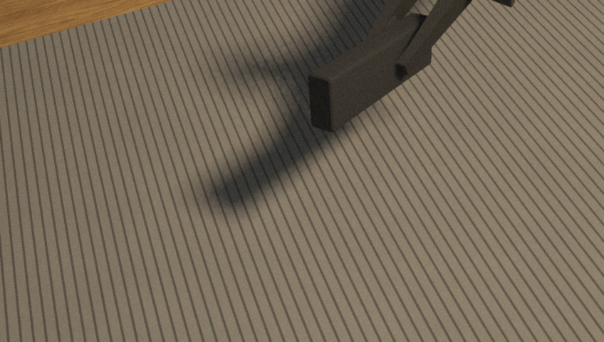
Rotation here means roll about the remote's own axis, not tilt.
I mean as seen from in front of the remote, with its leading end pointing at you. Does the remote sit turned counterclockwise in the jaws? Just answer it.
yes

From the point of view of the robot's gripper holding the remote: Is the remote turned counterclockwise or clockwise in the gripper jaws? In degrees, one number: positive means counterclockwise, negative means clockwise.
-11

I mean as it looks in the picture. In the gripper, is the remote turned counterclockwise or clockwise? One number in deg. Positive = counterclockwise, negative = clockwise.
11
